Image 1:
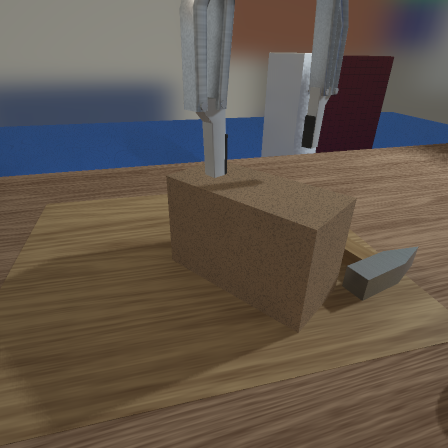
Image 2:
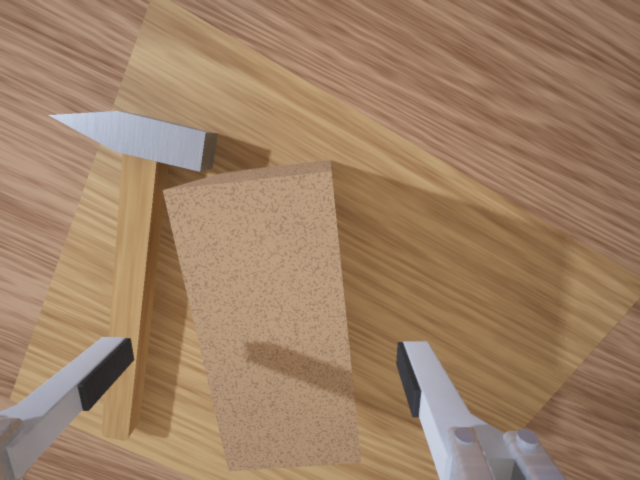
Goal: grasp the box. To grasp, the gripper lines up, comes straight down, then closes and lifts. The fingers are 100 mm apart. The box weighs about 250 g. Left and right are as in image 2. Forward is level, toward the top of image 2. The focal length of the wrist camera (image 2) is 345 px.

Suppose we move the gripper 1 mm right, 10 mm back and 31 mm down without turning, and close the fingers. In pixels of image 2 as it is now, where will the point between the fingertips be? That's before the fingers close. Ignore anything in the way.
(278, 330)

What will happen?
It's held firmly, and lifts cleanly.
